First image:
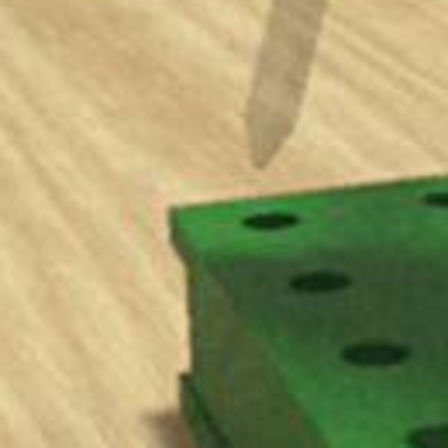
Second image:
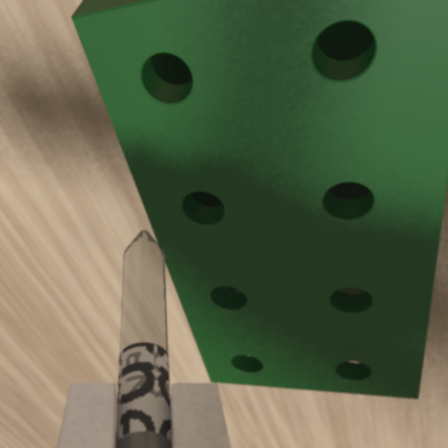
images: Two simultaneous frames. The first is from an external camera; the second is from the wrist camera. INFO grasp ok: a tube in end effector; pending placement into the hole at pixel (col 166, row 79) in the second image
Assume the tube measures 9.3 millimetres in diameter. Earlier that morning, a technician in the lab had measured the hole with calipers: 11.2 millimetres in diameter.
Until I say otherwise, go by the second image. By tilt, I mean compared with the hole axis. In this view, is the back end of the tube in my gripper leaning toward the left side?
No

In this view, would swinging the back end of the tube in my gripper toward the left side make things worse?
No

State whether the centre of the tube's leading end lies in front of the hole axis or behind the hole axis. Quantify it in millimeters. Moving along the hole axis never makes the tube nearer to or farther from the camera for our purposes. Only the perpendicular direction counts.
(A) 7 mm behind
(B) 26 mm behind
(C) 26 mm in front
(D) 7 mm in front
B

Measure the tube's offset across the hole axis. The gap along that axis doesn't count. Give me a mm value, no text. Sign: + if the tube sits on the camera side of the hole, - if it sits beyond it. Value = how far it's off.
-26

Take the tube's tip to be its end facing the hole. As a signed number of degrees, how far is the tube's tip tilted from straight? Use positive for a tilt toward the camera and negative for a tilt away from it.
-13°

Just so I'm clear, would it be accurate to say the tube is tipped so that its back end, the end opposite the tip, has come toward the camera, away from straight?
Yes
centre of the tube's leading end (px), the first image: (257, 166)
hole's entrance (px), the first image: (270, 220)
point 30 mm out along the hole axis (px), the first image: (263, 65)
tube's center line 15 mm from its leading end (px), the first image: (278, 83)
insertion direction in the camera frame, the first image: [0.04, 0.96, 0.29]
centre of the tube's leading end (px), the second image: (144, 233)
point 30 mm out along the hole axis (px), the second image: (124, 169)
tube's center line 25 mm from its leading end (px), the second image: (144, 309)
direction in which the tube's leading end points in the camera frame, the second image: [0.00, -0.75, 0.67]
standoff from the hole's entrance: 19 mm
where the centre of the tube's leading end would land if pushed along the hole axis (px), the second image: (165, 181)
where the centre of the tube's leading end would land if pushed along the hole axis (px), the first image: (262, 269)

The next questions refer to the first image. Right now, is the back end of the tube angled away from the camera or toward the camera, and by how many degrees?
Away from the camera, 7 degrees

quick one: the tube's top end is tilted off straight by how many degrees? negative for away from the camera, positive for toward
-7°
